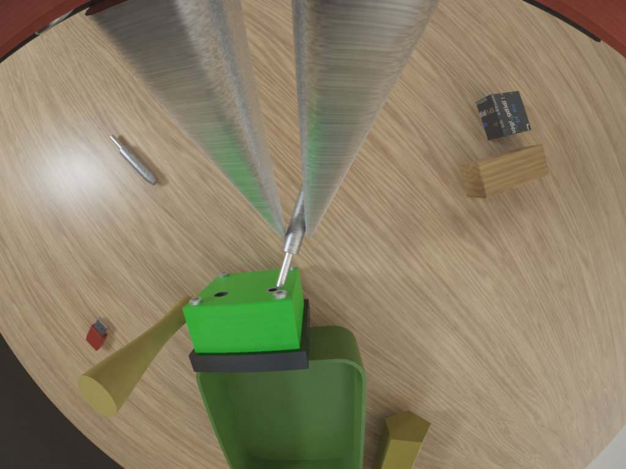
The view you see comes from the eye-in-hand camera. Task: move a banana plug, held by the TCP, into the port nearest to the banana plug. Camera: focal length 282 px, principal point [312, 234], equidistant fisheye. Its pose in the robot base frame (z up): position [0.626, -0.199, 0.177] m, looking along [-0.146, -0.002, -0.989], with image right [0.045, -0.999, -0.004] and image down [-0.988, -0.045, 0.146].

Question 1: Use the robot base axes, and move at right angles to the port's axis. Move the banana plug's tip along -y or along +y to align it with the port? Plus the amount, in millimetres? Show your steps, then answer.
Move right ≈ -3.4 mm, along [0.16, -0.97, -0.18]
Move farther from the camera ≈ 2.1 mm, along [-0.03, 0.18, -0.98]
y: -3.4 × -0.97 + 2.1 × 0.18 = 3.7 mm
Answer: +y, 3.7 mm
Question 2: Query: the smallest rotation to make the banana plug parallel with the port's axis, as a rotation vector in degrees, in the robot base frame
[1, -6, 24]
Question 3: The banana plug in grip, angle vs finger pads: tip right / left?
Left
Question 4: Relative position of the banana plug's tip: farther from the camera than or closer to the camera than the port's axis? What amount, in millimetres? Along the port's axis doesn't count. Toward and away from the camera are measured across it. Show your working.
Tip at [279, 287], port at [272, 289]
Gap along the axis ≈ 1.6 mm
Pushed straight in, it lands at [280, 290]
Its miss has a component of 1.3 px closer to the camera
Scale that way ≈ 0.65 px/mm
Offset = 1.3 / 0.65 = 2.0 mm
Answer: Closer, 2.0 mm
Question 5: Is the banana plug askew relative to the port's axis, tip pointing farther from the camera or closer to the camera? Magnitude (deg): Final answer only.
Closer, 1 degree
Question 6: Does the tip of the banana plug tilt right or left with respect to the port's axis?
Left
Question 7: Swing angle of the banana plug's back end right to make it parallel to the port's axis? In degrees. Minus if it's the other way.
-25
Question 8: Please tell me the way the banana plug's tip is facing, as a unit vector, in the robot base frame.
[-0.96, 0.25, 0.10]
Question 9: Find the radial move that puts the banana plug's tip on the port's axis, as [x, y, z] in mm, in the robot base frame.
[-0.6, 3.6, -1.4]
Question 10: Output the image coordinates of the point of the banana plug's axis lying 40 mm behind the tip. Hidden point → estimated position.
[303, 206]
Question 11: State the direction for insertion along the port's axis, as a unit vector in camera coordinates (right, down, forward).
[0.12, 0.98, 0.14]
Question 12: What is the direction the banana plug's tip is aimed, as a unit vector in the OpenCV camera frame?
[-0.29, 0.96, 0.04]
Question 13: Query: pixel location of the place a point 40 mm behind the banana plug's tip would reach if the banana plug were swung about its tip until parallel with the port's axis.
[267, 203]
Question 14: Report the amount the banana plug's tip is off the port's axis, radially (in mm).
3.9 mm
